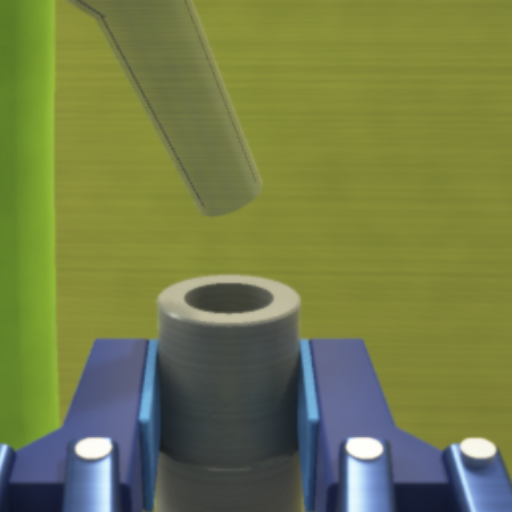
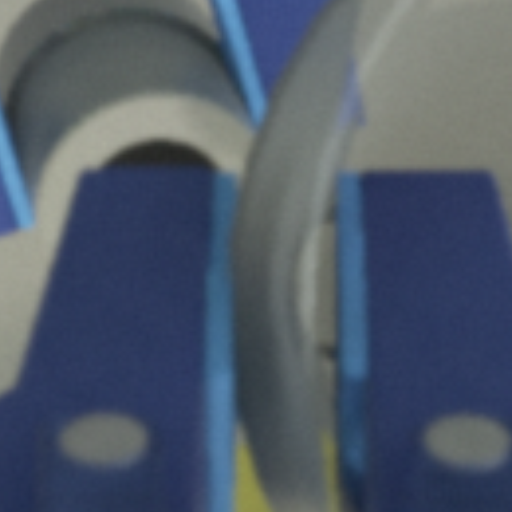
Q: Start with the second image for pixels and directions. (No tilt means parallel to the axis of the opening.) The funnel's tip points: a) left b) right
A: a

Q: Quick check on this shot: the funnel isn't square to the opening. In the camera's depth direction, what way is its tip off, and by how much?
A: Away from the camera, 12°

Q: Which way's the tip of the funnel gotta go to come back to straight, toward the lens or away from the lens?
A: Toward
